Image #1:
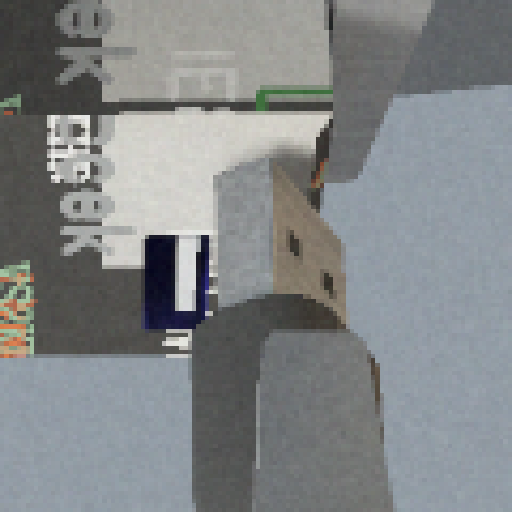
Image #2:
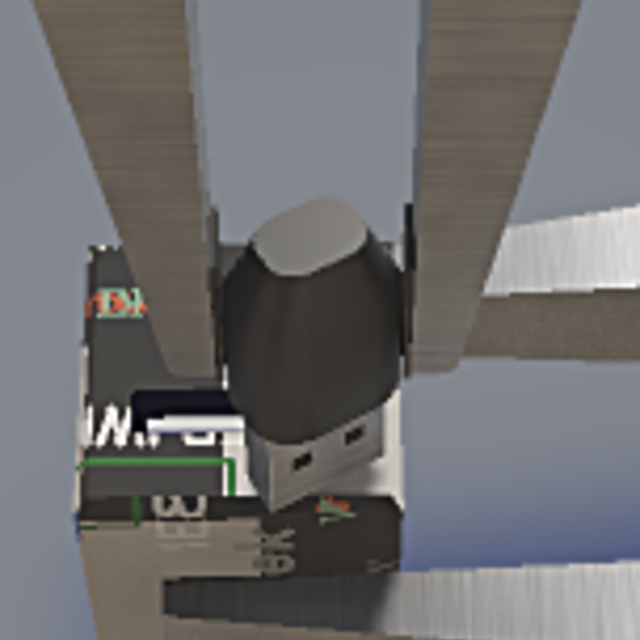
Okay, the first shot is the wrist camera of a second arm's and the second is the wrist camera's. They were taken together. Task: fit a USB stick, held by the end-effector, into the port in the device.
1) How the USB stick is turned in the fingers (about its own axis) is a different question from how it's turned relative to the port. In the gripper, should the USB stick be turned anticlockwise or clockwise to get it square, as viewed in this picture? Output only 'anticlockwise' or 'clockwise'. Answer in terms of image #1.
clockwise
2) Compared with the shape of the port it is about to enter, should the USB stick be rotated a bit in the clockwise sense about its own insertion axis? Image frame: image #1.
Yes
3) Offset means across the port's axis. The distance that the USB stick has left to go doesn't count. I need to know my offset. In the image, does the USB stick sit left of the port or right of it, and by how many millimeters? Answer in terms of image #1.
Right of it, 7.9 mm
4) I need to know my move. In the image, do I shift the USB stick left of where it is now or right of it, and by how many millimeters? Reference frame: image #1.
Left of it, 7.9 mm
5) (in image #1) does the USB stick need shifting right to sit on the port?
no
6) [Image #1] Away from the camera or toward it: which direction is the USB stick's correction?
Away from the camera.
